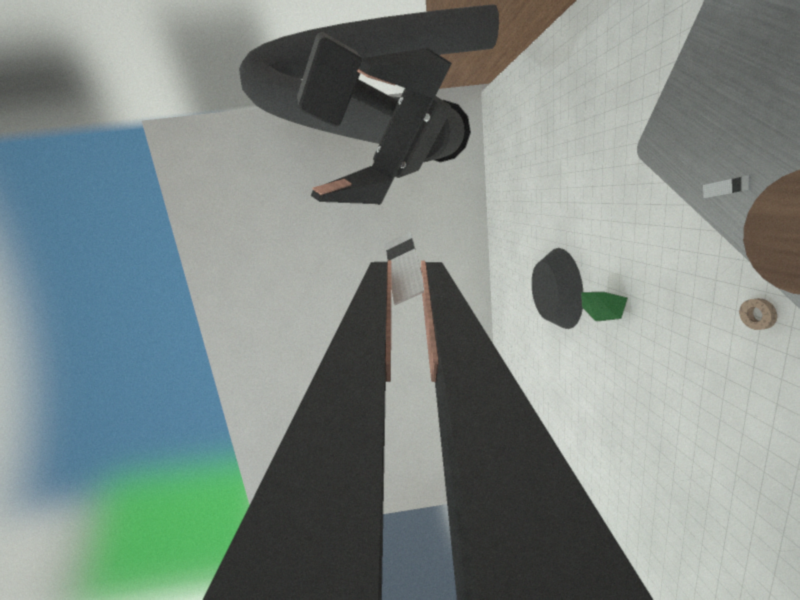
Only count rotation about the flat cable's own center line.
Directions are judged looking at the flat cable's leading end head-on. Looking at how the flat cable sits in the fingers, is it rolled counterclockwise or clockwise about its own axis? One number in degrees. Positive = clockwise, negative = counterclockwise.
+26
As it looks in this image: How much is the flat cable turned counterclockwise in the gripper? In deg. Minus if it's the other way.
+26
